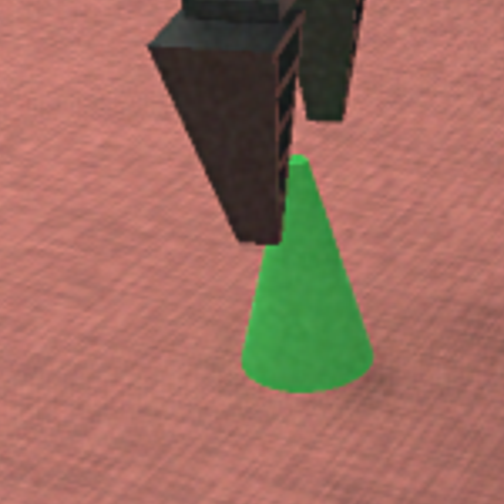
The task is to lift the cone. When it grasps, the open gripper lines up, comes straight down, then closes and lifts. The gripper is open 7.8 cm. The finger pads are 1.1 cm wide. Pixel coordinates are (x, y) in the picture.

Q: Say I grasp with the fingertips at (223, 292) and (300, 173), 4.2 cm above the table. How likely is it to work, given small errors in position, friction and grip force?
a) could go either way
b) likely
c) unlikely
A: a
